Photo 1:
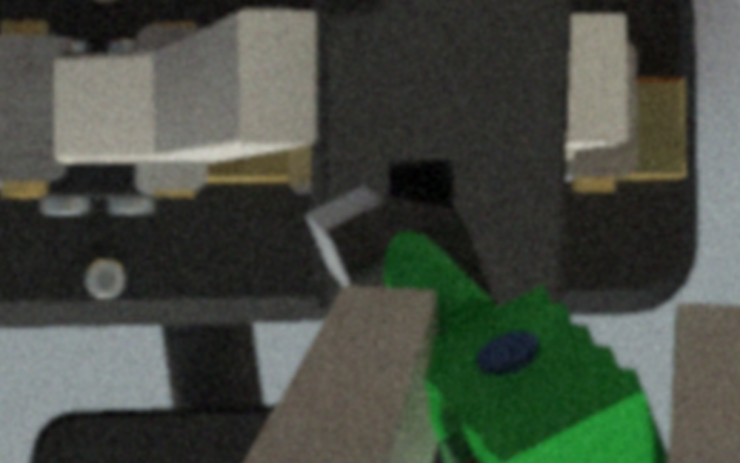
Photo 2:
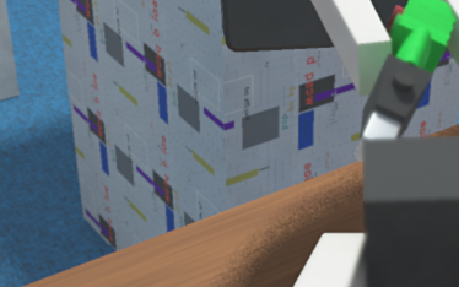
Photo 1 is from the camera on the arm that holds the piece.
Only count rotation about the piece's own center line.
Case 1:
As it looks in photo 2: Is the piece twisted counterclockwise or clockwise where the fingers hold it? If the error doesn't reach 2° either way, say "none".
clockwise

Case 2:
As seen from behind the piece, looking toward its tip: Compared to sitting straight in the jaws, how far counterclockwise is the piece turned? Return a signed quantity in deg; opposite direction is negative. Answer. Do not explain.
+22

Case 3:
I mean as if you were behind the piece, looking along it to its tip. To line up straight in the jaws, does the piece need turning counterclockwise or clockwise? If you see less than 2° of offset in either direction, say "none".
clockwise

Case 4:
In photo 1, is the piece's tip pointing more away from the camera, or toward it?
away

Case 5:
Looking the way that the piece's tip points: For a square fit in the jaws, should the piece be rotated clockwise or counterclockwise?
clockwise
